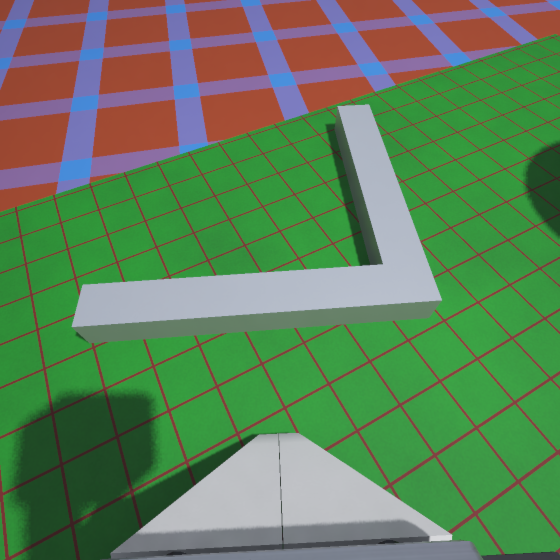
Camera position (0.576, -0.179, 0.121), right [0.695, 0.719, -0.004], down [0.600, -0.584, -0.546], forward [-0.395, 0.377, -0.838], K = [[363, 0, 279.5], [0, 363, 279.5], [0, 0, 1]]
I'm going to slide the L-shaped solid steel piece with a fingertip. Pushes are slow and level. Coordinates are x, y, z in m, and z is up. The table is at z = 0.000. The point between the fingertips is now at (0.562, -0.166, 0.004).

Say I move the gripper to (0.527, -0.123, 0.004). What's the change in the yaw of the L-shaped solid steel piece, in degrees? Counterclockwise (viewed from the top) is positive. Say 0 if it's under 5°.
0
